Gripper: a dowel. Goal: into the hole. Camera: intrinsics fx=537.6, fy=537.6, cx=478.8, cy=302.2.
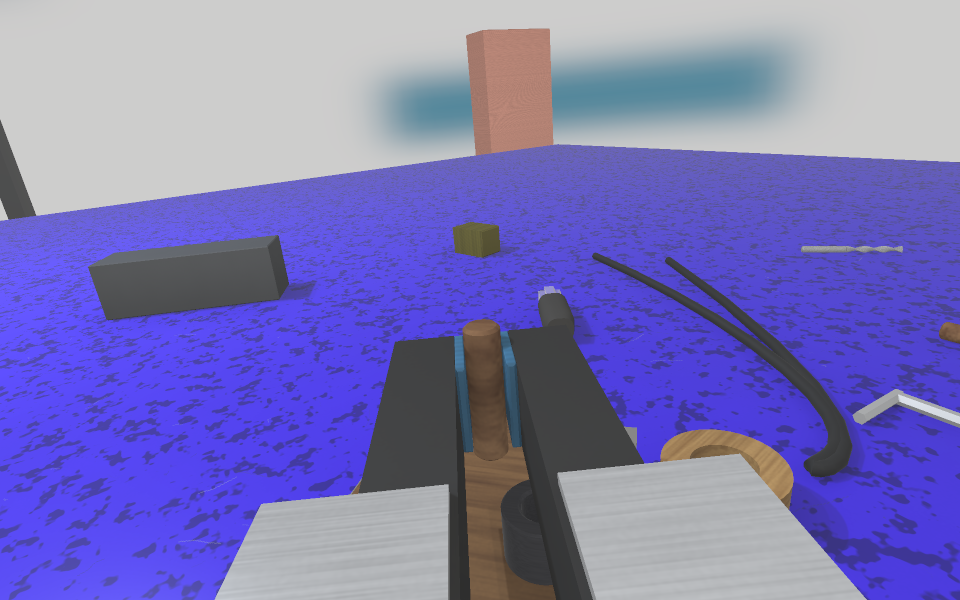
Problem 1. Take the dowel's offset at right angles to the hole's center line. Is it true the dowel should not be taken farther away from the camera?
Yes
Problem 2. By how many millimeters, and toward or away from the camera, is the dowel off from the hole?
14.3 mm away from the camera.
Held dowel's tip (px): [491, 451]
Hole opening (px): [542, 504]
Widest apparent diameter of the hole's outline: 44 px
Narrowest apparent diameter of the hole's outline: 31 px
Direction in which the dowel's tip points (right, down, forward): [0.08, 0.93, 0.35]
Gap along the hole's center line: 2.4 mm
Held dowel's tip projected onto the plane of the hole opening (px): [492, 460]
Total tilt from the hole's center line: 0°
